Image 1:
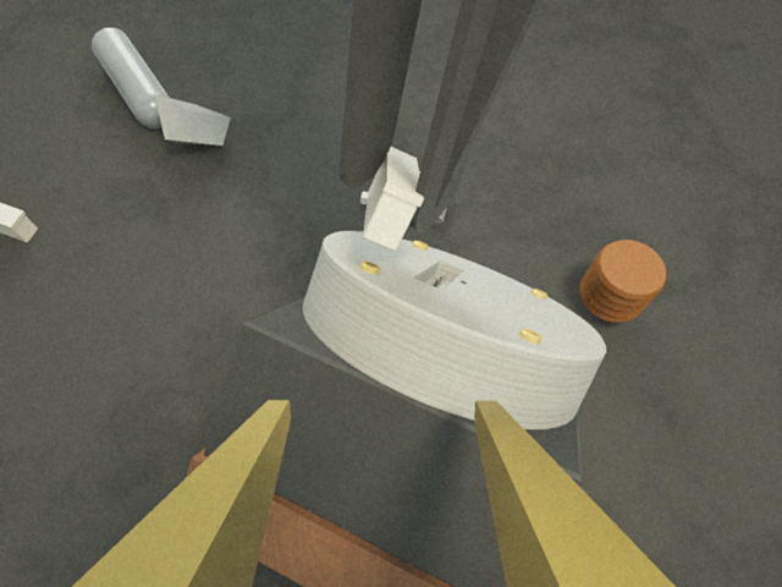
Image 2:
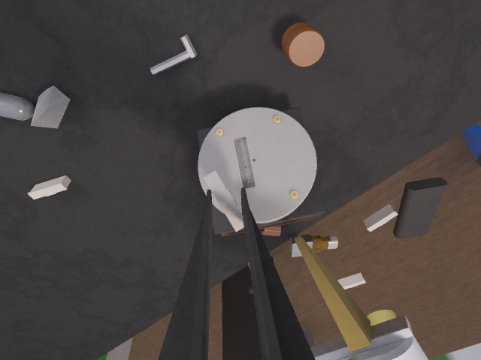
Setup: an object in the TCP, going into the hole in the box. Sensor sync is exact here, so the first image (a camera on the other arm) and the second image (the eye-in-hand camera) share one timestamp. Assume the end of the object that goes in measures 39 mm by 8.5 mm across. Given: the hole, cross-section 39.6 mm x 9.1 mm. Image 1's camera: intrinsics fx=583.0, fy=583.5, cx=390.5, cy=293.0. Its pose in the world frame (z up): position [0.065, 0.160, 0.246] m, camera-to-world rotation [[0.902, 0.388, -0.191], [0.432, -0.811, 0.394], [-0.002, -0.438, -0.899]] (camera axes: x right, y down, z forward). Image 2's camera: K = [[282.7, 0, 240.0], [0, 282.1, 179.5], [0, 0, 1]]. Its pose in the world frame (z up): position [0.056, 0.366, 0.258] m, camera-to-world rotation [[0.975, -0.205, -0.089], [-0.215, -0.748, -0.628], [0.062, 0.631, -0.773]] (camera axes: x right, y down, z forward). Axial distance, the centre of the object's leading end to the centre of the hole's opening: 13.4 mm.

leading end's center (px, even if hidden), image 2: (226, 201)

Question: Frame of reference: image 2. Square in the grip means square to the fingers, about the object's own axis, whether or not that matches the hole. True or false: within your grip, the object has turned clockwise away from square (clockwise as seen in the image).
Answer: False

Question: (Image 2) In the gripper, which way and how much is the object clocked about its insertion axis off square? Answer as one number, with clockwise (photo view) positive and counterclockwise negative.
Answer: -28°
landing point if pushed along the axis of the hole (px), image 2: (229, 203)

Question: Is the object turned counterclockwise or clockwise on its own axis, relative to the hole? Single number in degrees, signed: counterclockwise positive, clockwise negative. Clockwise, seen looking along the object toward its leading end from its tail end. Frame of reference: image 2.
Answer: 20
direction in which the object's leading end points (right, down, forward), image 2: [-0.02, 0.09, 1.00]
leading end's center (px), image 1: (380, 218)
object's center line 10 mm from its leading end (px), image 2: (225, 201)

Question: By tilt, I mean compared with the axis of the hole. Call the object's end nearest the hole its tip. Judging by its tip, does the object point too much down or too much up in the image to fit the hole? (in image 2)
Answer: up

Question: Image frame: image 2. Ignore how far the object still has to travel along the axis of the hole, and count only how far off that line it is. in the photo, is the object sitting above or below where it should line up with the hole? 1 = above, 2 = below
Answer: 2

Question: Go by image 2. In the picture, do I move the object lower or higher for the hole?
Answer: Move it higher in the picture.

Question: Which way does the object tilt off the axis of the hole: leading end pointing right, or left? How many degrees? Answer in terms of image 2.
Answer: 8 deg left

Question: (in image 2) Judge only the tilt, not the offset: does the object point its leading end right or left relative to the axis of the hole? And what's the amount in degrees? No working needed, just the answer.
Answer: 8 deg left
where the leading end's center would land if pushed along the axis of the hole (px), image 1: (364, 265)
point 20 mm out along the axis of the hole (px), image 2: (241, 155)
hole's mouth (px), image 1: (441, 273)
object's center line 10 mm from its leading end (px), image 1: (396, 184)
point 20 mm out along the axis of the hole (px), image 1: (464, 213)
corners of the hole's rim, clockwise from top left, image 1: (412, 277), (440, 260), (464, 270), (442, 290)
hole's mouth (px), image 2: (244, 162)

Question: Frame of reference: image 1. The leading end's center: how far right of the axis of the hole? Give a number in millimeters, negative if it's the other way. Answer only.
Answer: -21.7

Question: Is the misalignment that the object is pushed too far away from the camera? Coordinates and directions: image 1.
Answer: No

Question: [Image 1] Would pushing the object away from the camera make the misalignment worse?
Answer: No
